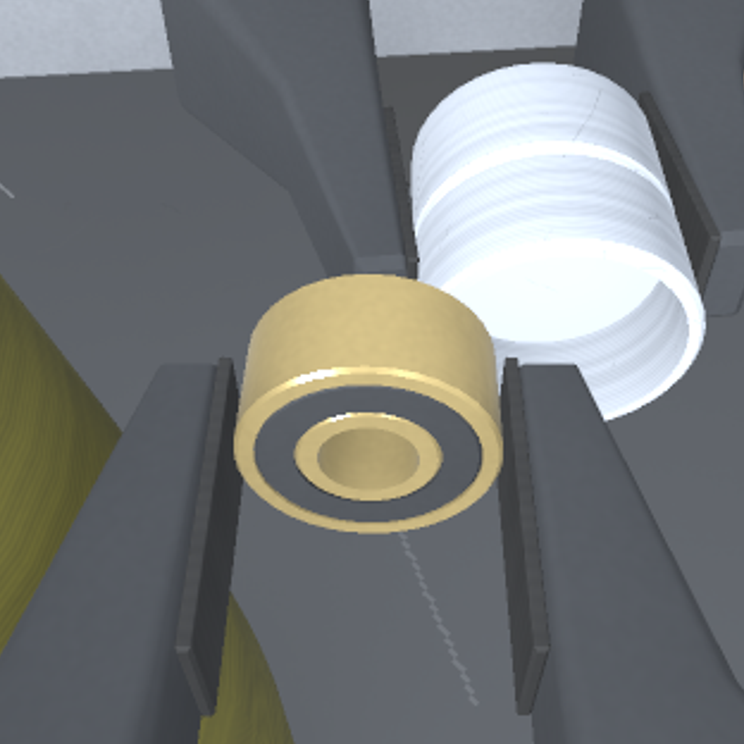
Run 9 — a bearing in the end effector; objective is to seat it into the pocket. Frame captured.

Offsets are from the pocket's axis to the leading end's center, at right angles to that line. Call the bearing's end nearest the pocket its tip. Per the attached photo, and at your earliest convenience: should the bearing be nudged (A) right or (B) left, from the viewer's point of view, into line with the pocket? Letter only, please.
A
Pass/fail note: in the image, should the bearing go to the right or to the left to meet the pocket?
To the right
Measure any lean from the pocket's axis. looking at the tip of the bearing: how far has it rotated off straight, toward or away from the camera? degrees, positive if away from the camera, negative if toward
+3°
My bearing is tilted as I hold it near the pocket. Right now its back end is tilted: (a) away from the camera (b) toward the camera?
b
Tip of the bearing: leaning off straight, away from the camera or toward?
Away
